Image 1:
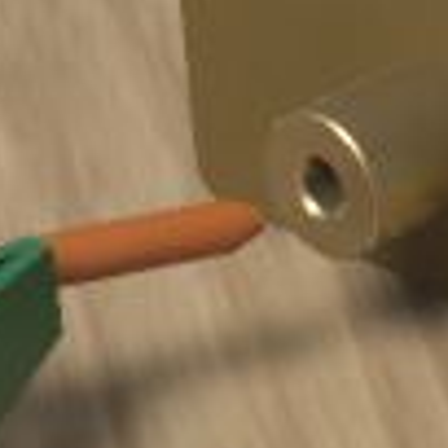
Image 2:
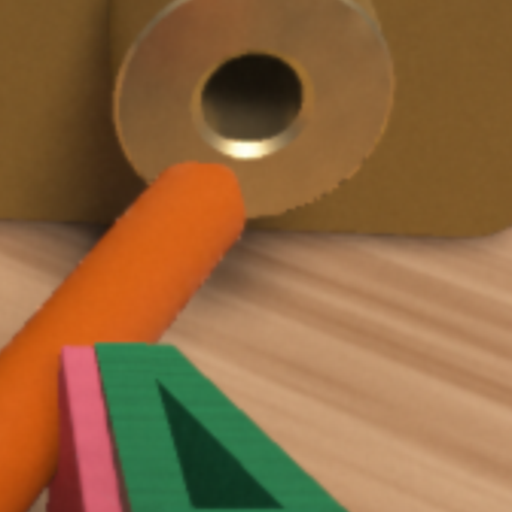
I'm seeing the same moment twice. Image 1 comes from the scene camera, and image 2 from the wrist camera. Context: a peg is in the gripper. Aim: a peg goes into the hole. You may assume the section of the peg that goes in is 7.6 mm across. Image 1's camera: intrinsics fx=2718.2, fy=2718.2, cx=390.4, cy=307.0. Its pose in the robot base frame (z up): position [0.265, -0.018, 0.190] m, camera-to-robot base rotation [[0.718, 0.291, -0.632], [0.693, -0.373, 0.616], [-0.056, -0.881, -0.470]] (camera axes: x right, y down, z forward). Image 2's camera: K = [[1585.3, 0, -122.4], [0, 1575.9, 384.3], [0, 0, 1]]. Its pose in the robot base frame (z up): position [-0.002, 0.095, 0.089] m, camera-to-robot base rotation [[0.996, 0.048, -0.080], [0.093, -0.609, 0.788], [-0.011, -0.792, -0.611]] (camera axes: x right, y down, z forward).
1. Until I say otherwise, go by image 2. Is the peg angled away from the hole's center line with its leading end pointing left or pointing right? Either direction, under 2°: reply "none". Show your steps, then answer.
Leading end at [217, 183]
30 mm back along its center line: [53, 380]
If it were straight, that would be at [253, 426]
The difference has a component of 189.5 px left
At about 16.01 px/mm, that's 189.5 / 16.01 = 11.8 mm
Its rear end leans asin(11.8 / 30) = 23° that way, so its leading end points right
Final answer: right
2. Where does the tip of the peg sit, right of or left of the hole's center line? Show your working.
Leading end at [217, 183], hole at [252, 103]
Gap along the axis ≈ 8.6 mm
Pushed straight in, it lands at [209, 130]
Its miss has a component of 46.8 px left
Scale that way ≈ 12.74 px/mm
Offset = 46.8 / 12.74 = 3.7 mm
Final answer: left
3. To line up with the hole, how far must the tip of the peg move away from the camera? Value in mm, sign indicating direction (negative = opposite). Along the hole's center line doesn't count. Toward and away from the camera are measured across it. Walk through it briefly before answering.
Image 2: leading end at [217, 183], hole at [252, 103]
Image 1: leading end at [260, 220], hole at [319, 187]
Let g be the gap along the axis, d the offset away from image 2's camera, and s the offset to the right in image 2
s ≈ -3.7 mm
In image 2 it looks 5.4 mm out along the axis: 0.47 g + 0.88 d + 0.03 s = 5.4
In image 1 it looks 9.2 mm out along the axis: 0.79 g + 0.18 d - 0.59 s = 9.2
Solving: g = 8.5 mm, d = 1.7 mm
Final answer: -1.7
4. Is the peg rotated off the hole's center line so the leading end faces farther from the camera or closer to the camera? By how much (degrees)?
farther, 9°
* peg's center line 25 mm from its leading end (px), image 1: [84, 254]
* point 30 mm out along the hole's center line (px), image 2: [295, 317]
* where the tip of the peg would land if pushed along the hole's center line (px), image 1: [305, 198]
